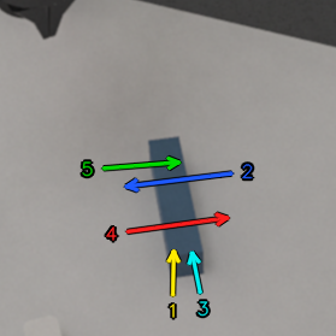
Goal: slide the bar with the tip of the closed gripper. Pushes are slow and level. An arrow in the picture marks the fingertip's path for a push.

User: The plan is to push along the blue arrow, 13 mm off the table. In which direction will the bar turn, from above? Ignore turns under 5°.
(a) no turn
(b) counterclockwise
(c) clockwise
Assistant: b
